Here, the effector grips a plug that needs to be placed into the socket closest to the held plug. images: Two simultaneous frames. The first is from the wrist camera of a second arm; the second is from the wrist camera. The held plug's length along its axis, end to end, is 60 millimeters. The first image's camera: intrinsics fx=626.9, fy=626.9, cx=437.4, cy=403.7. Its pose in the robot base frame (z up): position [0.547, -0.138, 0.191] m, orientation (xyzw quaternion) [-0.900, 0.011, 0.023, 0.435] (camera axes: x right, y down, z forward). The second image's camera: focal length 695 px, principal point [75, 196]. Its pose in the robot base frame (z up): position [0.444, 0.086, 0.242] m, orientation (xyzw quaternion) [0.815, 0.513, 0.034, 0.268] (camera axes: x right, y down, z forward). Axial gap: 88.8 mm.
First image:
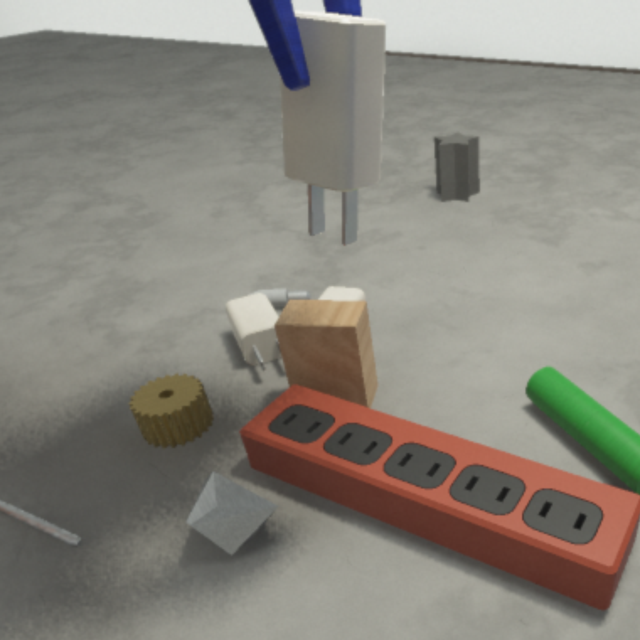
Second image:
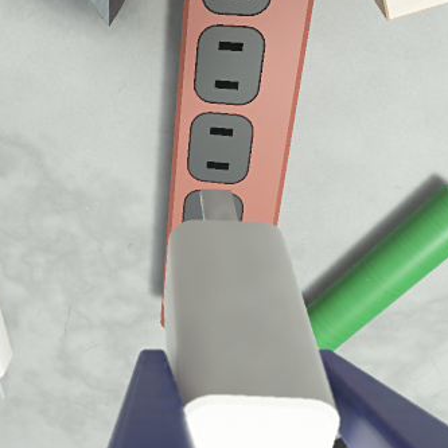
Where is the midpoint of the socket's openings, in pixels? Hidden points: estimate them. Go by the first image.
[357, 443]
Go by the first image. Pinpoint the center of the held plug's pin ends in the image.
[332, 238]
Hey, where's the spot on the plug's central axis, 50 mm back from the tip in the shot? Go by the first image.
[332, 59]
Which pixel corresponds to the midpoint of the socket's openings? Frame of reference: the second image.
[228, 65]
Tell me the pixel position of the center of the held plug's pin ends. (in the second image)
[212, 216]
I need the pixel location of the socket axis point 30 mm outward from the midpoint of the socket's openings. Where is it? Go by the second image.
[225, 98]
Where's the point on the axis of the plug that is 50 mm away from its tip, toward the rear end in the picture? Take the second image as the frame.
[243, 403]
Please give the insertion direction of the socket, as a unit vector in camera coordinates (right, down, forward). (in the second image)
[0.22, -0.47, 0.85]
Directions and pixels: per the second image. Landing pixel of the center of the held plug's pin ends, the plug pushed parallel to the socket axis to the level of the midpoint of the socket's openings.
[226, 79]
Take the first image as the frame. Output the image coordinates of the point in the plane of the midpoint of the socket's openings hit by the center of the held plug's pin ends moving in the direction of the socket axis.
[366, 446]
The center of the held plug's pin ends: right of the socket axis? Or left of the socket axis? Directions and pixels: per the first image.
Right
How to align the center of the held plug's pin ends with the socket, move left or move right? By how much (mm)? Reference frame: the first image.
Left, 3.4 mm
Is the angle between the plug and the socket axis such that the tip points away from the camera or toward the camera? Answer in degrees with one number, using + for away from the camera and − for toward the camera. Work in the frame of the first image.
-4
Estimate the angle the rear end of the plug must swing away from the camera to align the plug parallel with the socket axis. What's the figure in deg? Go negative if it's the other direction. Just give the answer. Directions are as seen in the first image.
-4
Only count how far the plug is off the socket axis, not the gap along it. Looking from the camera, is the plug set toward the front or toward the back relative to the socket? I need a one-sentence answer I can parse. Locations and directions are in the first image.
It is set toward the front.
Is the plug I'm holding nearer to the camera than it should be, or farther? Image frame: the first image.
It's nearer than it should be.
